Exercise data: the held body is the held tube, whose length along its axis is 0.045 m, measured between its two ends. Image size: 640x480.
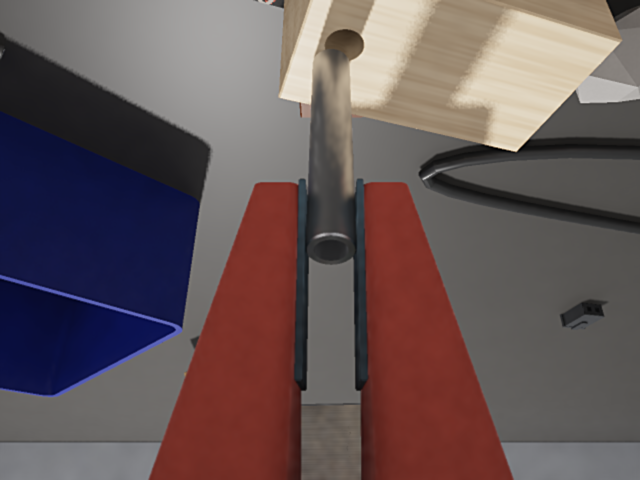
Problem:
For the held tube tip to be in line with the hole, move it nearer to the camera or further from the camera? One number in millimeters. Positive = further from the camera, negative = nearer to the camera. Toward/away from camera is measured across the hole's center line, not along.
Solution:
-4

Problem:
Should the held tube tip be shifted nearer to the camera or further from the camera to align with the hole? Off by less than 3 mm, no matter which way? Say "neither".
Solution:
nearer

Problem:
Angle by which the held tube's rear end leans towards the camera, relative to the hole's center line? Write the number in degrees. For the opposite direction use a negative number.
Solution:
8

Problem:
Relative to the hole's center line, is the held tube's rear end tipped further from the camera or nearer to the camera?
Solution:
nearer

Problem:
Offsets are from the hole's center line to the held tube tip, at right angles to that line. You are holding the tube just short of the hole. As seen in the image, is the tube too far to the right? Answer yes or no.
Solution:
No

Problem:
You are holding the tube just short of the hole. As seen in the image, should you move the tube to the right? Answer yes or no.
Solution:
Yes

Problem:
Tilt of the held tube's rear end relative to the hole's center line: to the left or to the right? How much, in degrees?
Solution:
0°

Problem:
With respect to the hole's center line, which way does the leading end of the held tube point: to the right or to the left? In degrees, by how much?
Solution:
0°
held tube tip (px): (331, 65)
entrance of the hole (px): (344, 45)
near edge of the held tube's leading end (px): (330, 48)
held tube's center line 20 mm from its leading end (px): (331, 132)
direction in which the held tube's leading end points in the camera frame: [0.00, -0.77, 0.63]
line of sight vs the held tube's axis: 33°
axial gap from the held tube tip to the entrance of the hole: 1 mm
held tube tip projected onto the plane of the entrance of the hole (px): (331, 61)
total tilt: 8°
